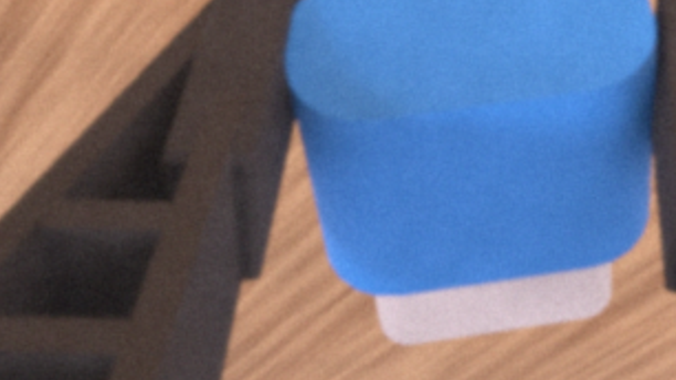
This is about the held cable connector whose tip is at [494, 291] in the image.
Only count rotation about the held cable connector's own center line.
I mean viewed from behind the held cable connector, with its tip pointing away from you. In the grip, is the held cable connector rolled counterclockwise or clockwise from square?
counterclockwise
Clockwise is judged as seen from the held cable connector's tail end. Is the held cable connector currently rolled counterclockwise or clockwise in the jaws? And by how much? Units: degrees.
9° counterclockwise
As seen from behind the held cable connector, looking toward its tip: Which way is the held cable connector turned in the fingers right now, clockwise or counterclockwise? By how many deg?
9° counterclockwise
